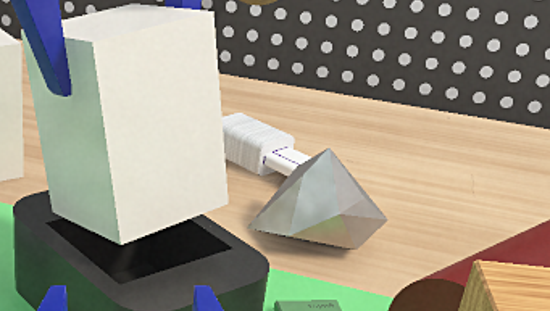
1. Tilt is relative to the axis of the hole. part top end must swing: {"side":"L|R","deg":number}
{"side":"R","deg":10}

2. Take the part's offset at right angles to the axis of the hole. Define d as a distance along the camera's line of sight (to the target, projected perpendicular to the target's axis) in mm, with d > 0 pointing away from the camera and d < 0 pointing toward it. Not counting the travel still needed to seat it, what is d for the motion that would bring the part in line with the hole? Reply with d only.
-3

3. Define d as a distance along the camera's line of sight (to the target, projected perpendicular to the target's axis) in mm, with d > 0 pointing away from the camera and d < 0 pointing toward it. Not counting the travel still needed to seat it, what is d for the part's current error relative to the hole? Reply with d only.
3

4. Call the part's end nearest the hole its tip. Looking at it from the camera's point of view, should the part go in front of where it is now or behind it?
front

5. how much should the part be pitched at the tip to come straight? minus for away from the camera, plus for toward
-6°

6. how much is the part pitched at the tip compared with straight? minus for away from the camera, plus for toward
+6°
